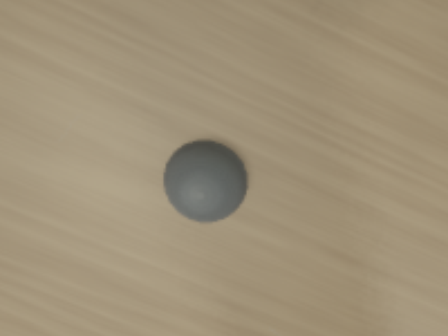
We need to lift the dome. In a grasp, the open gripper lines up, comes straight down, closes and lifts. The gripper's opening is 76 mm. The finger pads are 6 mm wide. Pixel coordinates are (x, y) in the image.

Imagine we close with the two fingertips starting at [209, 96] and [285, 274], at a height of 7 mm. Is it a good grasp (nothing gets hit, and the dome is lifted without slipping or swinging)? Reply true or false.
false
